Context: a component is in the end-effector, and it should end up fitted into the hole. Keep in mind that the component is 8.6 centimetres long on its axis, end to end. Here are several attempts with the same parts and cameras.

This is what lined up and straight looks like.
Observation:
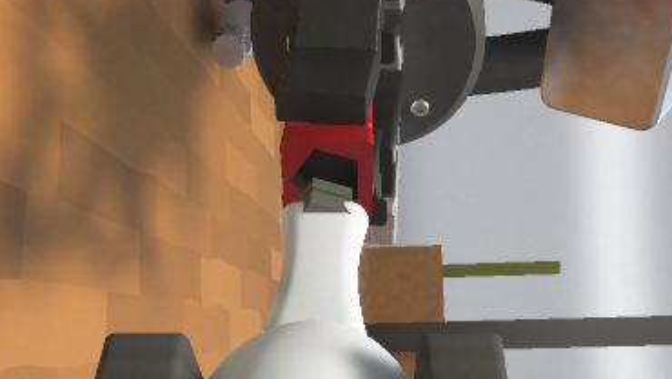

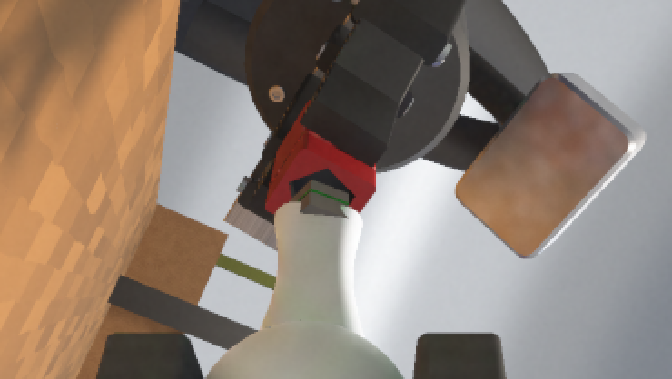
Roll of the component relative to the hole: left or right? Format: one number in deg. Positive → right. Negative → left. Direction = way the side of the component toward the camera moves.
-25
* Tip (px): (319, 206)

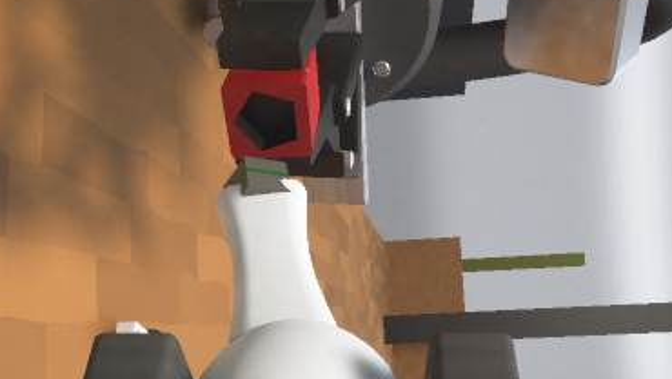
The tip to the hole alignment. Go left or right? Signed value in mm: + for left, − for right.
1.4
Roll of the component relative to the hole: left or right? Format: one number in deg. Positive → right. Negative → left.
2
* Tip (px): (258, 180)

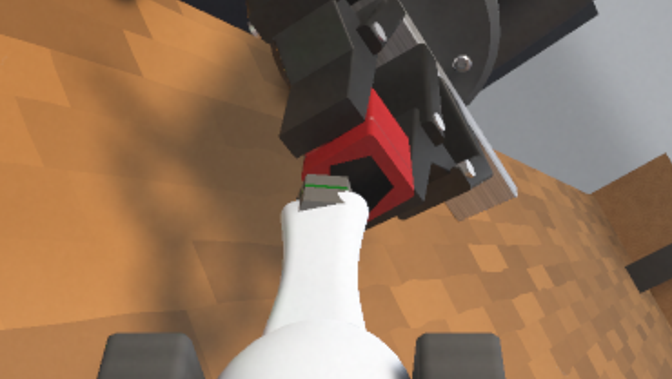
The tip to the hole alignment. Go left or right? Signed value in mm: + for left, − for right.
-5.8
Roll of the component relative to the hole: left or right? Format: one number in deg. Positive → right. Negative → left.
20
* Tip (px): (325, 197)

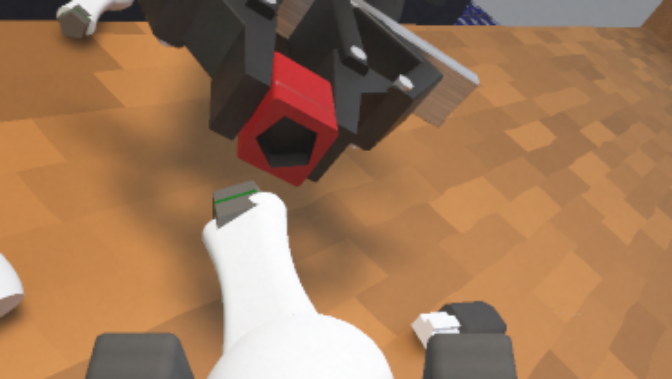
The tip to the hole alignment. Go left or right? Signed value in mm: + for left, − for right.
-8.9
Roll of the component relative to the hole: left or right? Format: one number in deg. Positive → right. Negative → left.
28
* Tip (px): (240, 207)

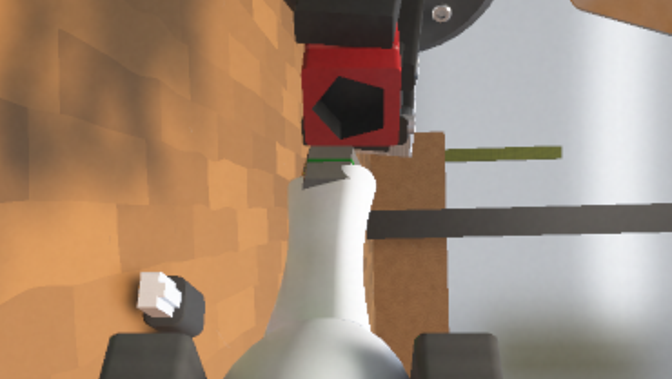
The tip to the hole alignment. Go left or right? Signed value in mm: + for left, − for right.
-2.8
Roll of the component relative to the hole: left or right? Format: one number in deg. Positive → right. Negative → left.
-20
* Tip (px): (332, 167)

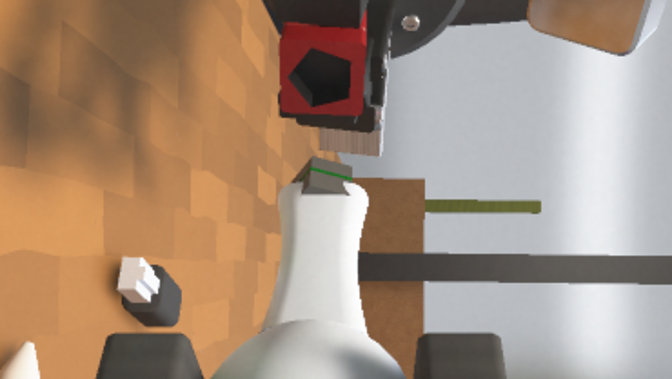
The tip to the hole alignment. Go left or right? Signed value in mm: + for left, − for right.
2.2
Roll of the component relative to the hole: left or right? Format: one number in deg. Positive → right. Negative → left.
-3
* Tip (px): (324, 181)

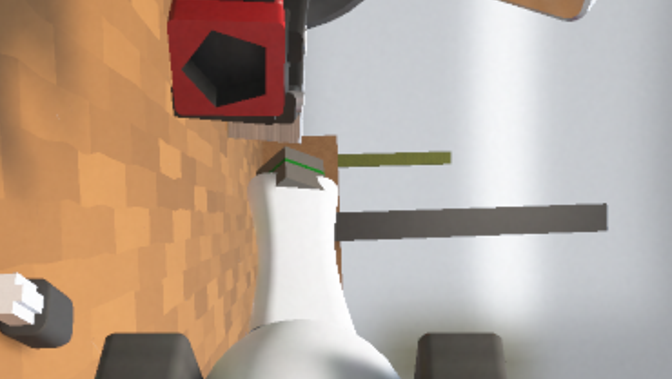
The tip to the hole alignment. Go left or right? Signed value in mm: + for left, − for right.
9.6
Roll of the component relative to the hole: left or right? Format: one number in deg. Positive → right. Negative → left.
6
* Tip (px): (291, 172)
